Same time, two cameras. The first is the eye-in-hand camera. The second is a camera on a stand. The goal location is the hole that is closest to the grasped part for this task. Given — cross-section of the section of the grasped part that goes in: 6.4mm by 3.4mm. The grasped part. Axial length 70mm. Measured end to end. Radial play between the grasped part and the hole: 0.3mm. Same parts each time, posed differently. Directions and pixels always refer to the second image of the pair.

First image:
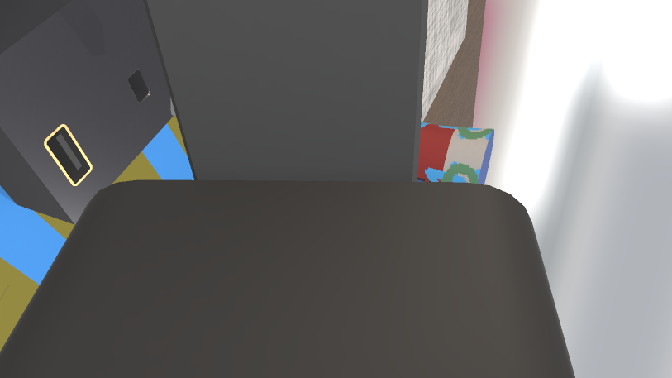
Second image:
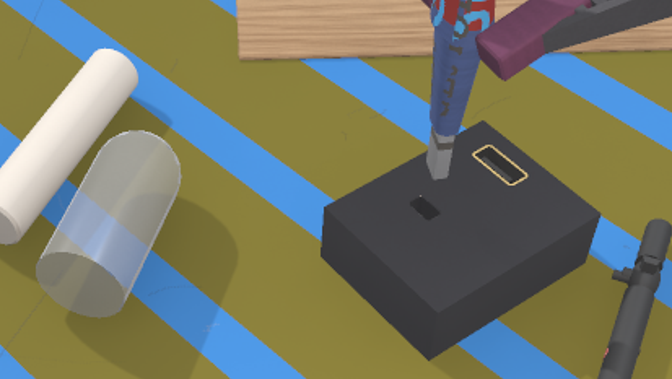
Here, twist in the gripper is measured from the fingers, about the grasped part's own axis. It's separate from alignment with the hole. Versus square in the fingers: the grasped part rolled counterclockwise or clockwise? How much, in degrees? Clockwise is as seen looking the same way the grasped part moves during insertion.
18.4° clockwise
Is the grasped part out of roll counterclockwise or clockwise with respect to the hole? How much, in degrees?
26.7° clockwise

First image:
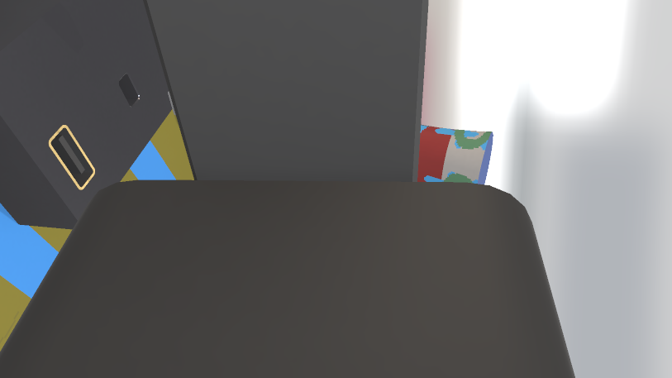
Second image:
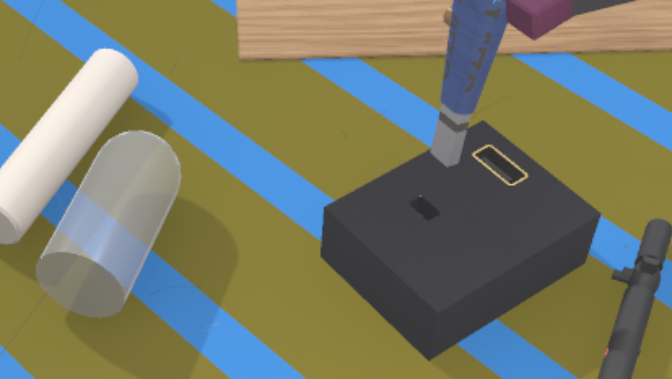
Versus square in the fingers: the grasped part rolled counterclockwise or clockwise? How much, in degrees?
0.0°
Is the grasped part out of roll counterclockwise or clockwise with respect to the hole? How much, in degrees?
5.2° clockwise
